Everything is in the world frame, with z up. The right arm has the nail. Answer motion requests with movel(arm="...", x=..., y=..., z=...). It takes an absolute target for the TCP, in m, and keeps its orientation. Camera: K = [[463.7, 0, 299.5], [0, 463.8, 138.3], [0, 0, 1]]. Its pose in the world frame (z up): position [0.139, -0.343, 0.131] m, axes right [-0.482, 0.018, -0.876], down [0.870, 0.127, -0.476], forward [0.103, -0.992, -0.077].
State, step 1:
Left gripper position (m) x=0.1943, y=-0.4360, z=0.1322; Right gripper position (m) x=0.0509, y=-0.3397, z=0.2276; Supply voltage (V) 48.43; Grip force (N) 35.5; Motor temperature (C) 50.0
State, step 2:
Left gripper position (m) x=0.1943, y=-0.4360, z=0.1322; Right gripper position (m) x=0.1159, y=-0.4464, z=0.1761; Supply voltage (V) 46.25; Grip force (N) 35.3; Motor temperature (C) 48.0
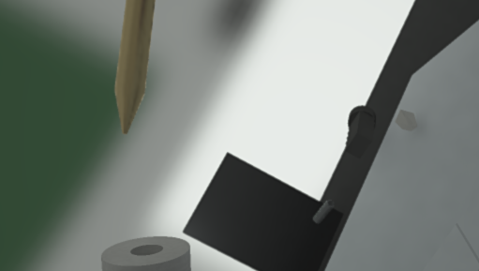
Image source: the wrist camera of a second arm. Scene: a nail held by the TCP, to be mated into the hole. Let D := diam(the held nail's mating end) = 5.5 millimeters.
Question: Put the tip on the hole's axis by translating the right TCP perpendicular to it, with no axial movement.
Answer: movel(arm="right", x=0.1145, y=-0.4470, z=0.1735)
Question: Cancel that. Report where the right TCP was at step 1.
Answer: x=0.0509, y=-0.3397, z=0.2276
